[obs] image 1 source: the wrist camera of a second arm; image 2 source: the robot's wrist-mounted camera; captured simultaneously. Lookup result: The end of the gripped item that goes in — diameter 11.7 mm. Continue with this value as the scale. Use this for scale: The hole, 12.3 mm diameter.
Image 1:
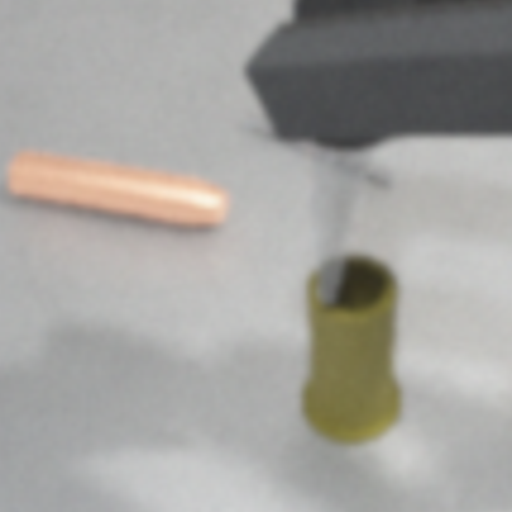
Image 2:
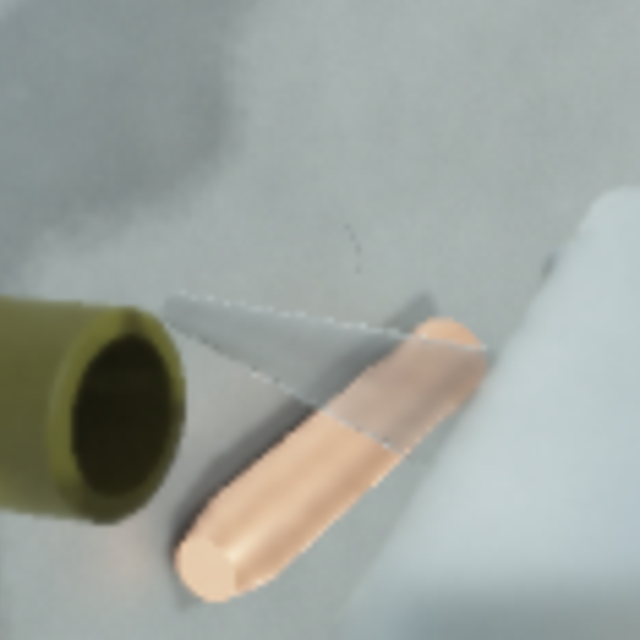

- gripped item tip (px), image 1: (326, 299)
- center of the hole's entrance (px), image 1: (352, 285)
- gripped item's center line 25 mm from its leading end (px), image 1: (338, 173)
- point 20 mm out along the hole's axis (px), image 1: (352, 205)
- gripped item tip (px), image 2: (171, 307)
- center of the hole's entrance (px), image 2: (123, 415)
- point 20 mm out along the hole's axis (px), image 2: (345, 439)
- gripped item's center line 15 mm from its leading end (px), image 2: (340, 368)
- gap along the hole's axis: 4.6 mm
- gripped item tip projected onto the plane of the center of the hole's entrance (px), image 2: (122, 303)
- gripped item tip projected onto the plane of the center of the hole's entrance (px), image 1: (326, 316)
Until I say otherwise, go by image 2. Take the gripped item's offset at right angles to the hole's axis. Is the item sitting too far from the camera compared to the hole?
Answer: No
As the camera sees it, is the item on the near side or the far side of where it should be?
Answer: the near side
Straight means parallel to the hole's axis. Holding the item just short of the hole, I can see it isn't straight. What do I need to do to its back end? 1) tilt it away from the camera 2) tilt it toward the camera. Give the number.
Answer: 2
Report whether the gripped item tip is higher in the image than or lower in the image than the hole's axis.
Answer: higher
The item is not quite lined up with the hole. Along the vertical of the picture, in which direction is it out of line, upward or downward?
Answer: Upward
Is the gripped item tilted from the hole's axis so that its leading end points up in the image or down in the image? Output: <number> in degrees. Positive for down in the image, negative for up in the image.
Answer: -13
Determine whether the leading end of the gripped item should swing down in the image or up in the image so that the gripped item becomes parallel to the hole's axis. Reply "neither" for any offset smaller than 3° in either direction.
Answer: down
